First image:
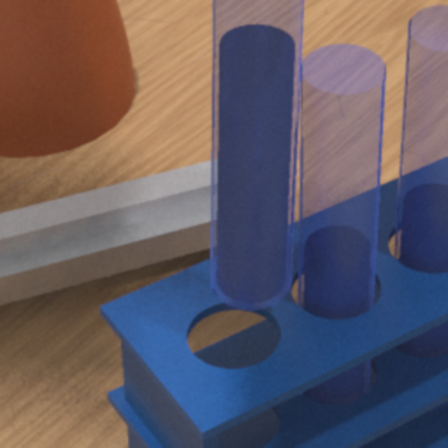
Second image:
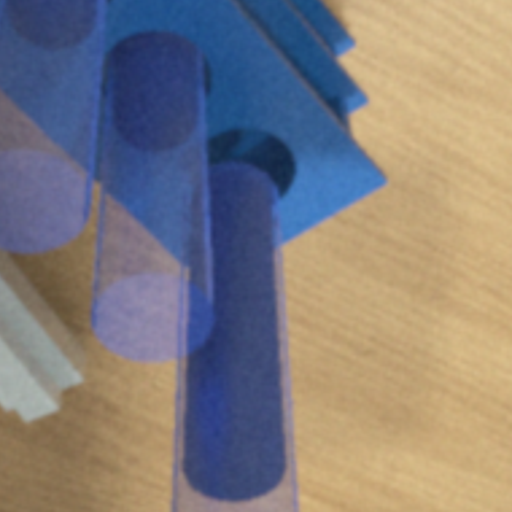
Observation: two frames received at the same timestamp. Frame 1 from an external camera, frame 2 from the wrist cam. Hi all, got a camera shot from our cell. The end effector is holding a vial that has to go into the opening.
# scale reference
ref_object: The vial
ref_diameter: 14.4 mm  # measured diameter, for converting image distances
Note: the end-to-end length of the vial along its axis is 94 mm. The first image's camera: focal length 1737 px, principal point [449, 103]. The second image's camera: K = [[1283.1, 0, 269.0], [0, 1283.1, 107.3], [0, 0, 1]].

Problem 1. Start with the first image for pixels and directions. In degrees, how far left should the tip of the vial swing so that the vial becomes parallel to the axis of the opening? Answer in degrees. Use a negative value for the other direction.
-2

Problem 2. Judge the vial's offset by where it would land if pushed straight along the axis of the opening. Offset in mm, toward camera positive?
-2 mm

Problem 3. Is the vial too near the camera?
No

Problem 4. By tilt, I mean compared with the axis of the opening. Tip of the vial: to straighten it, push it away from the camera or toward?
Away

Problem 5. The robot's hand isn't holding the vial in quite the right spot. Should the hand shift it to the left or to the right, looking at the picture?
It should shift it to the left.

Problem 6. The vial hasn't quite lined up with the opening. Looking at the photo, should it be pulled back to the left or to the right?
It should be pulled back to the left.

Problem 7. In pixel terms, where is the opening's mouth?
[233, 334]

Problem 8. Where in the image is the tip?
[250, 285]

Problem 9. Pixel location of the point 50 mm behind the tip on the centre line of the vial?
[257, 57]

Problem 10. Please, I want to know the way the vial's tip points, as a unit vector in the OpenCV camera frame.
[-0.09, 0.81, 0.59]

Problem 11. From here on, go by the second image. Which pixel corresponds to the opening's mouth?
[243, 171]

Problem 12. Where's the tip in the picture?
[231, 197]

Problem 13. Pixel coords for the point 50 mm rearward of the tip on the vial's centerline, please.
[234, 451]

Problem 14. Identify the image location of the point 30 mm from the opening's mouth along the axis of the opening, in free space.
[254, 301]

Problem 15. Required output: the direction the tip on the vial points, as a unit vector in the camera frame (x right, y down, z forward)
[-0.03, -0.55, 0.84]

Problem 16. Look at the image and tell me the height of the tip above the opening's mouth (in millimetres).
10 mm

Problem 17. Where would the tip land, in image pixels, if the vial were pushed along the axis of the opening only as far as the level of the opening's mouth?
[228, 156]

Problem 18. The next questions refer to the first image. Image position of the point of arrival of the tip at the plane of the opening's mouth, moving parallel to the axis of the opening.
[251, 325]

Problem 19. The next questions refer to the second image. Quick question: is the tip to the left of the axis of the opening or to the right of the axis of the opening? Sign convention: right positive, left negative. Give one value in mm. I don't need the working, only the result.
-2

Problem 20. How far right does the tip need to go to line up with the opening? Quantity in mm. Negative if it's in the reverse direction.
+2
